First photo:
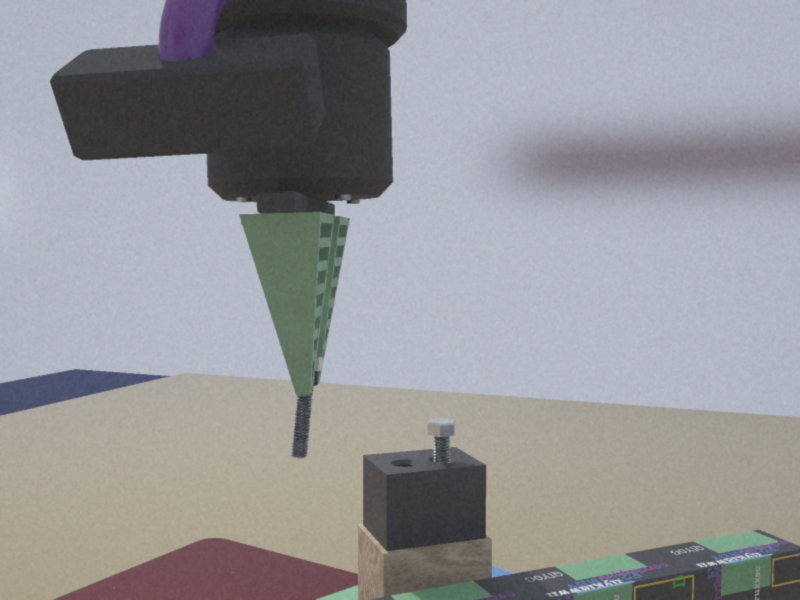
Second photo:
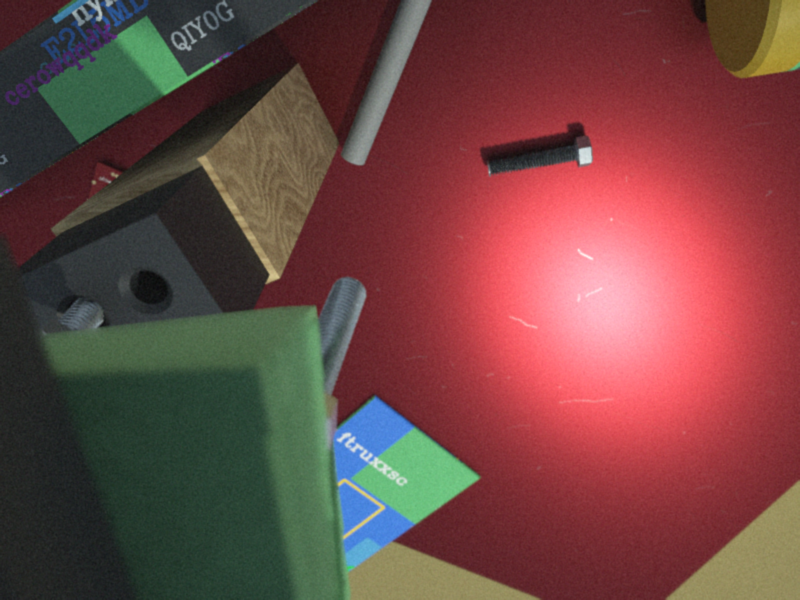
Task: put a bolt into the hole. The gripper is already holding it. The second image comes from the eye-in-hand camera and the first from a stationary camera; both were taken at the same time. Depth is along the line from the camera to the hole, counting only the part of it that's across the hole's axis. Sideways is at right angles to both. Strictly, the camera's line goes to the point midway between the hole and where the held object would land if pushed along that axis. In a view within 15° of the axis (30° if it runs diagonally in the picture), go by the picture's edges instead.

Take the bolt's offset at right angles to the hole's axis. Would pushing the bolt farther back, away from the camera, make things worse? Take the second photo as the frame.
No

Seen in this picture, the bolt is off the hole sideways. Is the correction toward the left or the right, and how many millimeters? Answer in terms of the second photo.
Toward the left, 31.0 mm

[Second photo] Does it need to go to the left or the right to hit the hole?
left

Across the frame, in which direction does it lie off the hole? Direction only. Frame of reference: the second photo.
right

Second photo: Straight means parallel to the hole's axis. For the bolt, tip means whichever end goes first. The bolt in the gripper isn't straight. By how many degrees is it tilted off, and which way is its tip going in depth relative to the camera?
5°, tip toward the camera

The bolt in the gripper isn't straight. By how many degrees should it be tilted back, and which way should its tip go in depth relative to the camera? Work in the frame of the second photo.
5°, tip away from the camera

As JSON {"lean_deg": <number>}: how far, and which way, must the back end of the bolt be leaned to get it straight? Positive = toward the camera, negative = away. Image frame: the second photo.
{"lean_deg": 5}

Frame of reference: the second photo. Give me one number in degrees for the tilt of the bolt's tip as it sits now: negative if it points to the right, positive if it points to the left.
-3°

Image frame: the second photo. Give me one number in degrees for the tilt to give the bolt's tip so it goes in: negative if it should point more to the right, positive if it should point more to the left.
+3°
